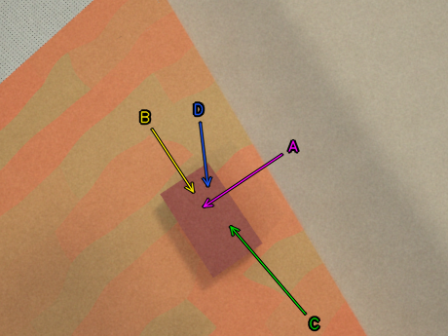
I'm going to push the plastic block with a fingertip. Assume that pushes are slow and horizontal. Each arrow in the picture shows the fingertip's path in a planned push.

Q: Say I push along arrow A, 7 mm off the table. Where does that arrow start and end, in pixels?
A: From [282, 154] to [203, 206]

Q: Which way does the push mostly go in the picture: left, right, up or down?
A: left

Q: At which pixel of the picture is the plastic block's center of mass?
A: [211, 219]

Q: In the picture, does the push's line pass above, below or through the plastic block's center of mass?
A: Above it

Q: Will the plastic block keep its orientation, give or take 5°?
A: No
